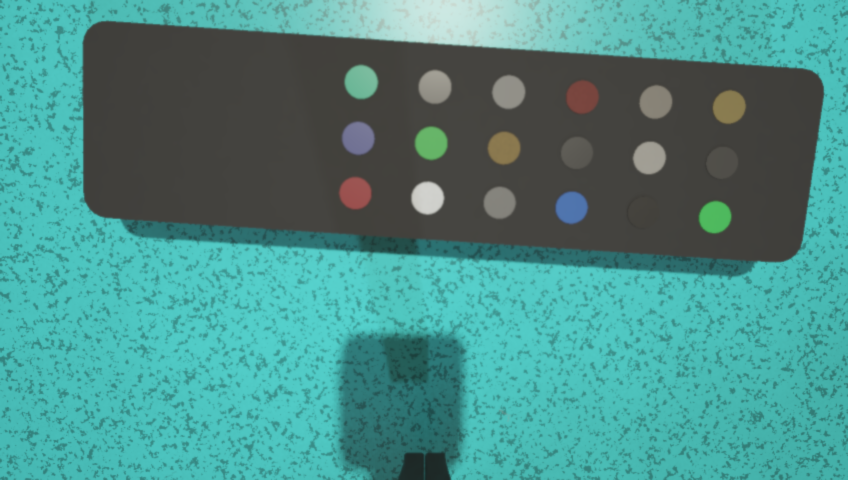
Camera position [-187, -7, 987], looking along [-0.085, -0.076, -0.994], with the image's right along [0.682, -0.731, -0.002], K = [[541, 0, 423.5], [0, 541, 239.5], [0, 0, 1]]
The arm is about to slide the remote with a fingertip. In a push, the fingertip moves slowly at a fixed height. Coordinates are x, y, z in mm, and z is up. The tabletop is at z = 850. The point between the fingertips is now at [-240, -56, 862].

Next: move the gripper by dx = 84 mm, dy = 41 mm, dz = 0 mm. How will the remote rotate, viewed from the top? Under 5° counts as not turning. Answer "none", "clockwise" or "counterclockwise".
counterclockwise
